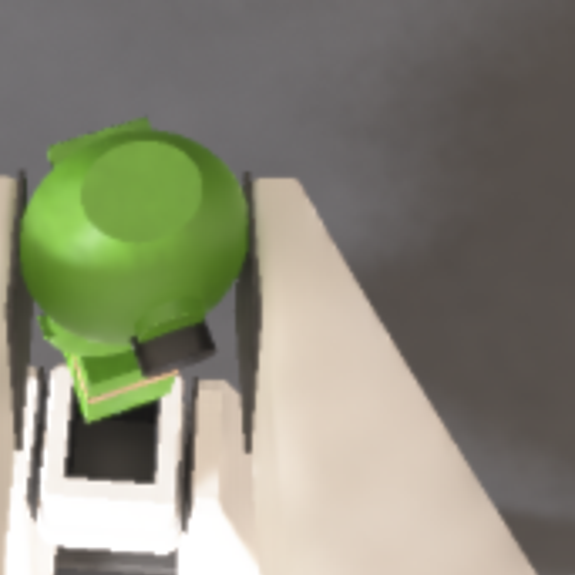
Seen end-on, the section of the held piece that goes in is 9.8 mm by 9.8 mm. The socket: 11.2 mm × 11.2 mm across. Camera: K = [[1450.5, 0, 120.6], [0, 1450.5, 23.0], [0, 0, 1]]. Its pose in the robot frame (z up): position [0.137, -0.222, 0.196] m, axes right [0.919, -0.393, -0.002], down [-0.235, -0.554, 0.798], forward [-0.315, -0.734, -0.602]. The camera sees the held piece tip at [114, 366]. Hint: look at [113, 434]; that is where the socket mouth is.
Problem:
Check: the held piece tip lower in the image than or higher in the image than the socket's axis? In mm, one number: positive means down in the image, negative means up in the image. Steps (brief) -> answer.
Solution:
Tip at [114, 366], socket at [113, 434]
Gap along the axis ≈ 29.1 mm
Pushed straight in, it lands at [116, 431]
Its miss has a component of 3.2 px up in the image
Scale that way ≈ 7.81 px/mm
Offset = 3.2 / 7.81 = 0.4 mm
So: -0.4
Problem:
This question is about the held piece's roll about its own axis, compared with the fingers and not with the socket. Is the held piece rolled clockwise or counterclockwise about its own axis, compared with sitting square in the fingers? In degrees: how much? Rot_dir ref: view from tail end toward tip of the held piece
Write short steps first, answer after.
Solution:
Across its tip, its midline runs from [74, 380] to [153, 353]
Square in the fingers, that would run from [72, 366] to [155, 367]
So it's rolled about 20° counterclockwise
So: counterclockwise, 20 deg
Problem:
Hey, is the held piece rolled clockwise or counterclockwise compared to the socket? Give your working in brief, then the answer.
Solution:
Across its tip, its midline runs from [74, 380] to [153, 353]
Matched to the socket, that would run from [72, 363] to [155, 370]
So it's rolled about 23° counterclockwise
So: counterclockwise
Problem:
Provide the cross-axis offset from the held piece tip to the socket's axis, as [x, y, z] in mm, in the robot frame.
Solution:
[-0.4, 0.1, 0.4]
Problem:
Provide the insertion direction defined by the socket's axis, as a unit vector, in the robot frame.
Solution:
[-0.38, -0.91, -0.13]
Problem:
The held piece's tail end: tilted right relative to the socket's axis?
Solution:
yes
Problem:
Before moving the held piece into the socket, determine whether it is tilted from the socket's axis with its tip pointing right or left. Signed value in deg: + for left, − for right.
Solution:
3
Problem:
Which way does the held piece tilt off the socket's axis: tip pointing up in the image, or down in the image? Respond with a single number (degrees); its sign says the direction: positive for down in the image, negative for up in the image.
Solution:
-3
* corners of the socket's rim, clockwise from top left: [73, 388], [159, 394], [153, 481], [65, 475]
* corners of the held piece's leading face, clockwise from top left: [61, 340], [139, 314], [167, 393], [87, 420]
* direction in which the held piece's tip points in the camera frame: [-0.04, 0.45, 0.89]
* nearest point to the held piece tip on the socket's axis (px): [110, 370]
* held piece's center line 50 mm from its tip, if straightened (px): [108, 192]
